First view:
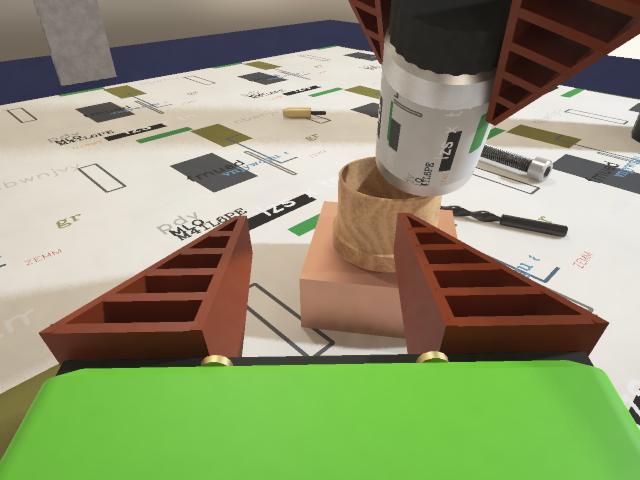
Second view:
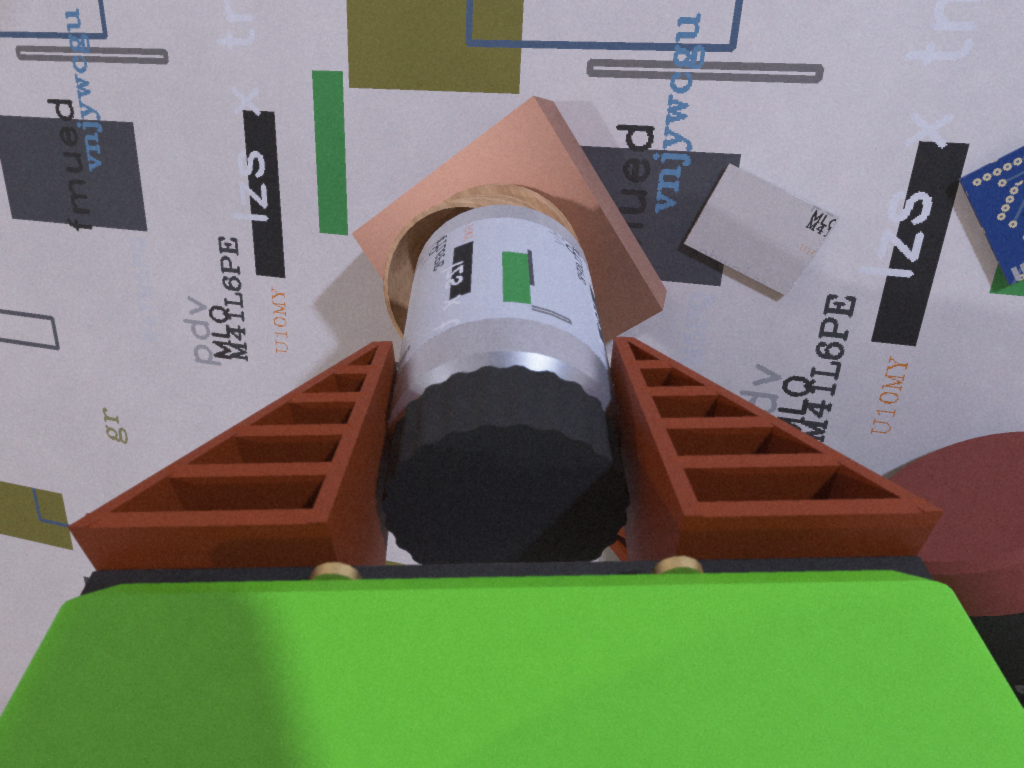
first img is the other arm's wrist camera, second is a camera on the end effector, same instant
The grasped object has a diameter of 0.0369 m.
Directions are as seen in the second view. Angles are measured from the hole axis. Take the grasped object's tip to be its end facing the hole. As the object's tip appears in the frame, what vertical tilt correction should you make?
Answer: Tip tilted down
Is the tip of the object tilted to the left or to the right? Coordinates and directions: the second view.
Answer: The tip is tilted to the left.
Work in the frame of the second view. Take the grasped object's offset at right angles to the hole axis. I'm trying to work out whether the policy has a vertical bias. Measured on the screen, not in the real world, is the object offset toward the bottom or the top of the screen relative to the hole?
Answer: Top
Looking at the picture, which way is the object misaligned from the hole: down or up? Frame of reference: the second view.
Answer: Up
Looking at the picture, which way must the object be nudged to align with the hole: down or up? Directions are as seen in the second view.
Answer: Down
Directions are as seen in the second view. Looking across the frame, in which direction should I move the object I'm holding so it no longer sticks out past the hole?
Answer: To the left.
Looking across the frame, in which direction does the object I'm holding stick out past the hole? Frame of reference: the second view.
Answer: To the right.
